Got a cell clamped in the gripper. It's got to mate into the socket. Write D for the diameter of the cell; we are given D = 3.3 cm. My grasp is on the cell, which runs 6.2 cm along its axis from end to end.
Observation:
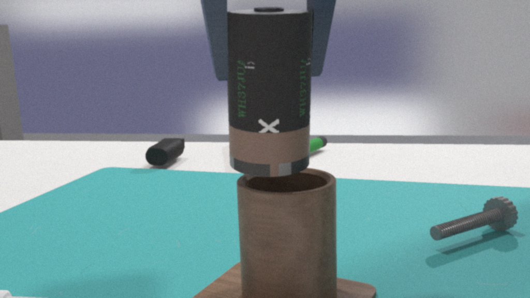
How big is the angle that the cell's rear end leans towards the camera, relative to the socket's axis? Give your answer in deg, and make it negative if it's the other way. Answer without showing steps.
+5
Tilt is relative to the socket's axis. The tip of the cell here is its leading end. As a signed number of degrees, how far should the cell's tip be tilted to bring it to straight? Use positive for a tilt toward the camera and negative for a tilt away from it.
+5°
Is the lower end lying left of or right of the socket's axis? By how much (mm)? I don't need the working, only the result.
left, 6.7 mm
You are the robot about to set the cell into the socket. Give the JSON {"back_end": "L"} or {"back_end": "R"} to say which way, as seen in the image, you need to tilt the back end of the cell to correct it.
{"back_end": "L"}
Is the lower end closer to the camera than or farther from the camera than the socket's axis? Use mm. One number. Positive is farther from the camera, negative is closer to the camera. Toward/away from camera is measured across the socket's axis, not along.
+3.2
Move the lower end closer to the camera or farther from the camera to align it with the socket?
closer
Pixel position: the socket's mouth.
[286, 179]
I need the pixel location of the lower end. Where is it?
[269, 163]
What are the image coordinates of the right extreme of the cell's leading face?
[309, 163]
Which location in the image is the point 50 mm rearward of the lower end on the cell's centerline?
[268, 40]
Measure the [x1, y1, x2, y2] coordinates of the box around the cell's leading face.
[229, 150, 309, 177]
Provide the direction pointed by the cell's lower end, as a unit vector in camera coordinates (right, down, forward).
[0.01, 0.95, 0.31]
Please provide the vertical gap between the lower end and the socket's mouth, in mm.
6.1 mm
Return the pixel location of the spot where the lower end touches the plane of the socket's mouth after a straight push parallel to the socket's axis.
[269, 177]
